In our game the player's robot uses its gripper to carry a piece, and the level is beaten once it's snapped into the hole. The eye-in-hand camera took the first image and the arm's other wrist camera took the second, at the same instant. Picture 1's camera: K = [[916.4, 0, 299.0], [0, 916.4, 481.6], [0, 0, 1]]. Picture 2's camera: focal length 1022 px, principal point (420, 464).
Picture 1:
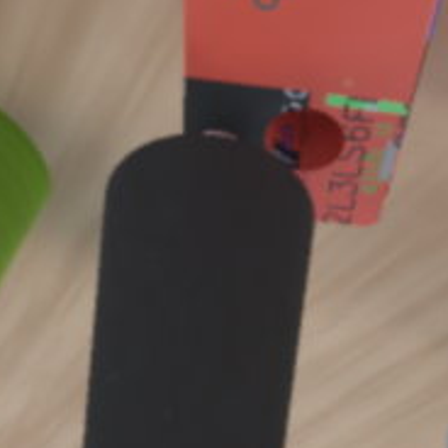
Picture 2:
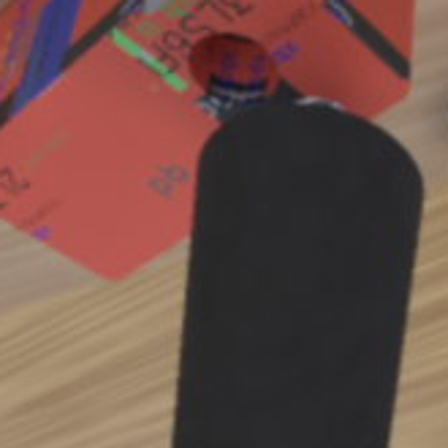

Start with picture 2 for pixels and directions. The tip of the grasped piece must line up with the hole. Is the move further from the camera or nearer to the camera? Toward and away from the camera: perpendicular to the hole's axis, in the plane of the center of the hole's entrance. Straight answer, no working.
nearer
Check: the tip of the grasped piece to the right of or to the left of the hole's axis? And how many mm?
11.9 mm right
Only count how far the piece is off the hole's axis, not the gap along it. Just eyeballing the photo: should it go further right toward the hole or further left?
It should go further left.
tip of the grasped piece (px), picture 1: (217, 156)
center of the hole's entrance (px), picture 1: (305, 140)
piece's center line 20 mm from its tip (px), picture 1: (205, 263)
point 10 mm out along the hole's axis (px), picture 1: (302, 192)
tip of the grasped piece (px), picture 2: (319, 124)
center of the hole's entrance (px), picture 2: (233, 69)
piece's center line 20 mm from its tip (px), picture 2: (305, 242)
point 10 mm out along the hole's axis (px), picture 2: (223, 127)
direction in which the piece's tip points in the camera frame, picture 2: [0.04, -0.89, 0.46]
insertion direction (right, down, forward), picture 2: [0.04, -0.89, 0.46]
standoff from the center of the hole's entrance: 1.6 mm
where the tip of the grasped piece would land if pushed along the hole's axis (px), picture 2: (320, 115)
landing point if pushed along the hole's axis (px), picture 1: (218, 148)
